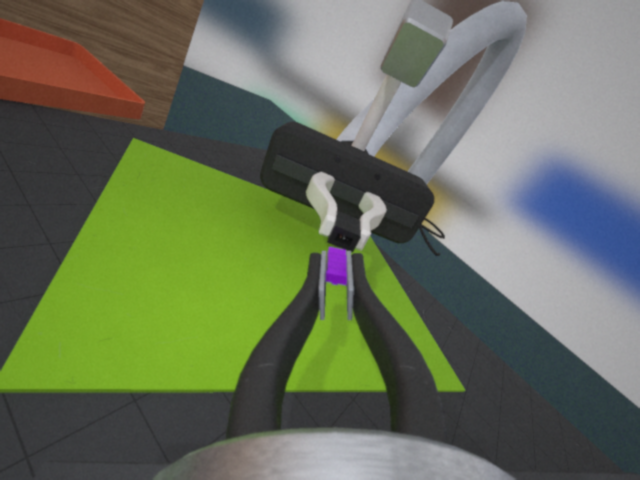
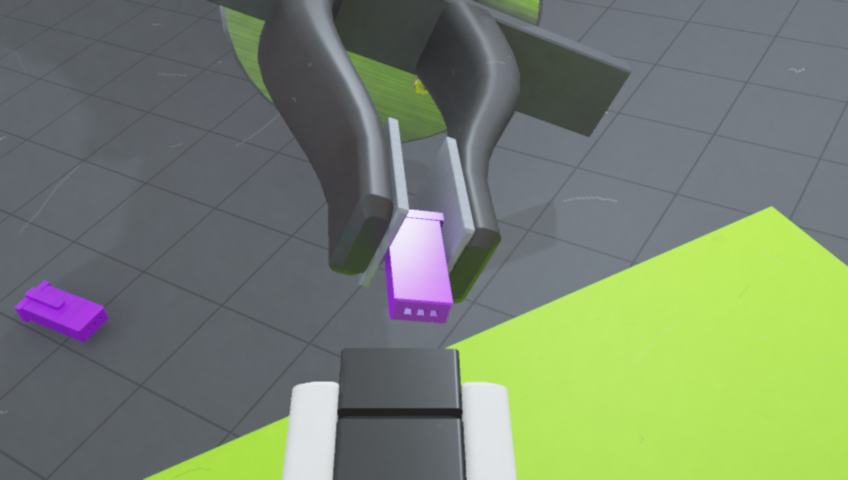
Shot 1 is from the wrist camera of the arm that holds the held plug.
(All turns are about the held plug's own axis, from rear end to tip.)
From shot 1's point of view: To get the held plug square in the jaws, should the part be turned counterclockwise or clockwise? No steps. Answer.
counterclockwise
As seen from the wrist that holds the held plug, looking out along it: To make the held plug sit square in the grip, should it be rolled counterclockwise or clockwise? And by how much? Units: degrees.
13° counterclockwise
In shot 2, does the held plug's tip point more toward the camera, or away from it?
toward
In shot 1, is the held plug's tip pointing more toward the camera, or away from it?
away
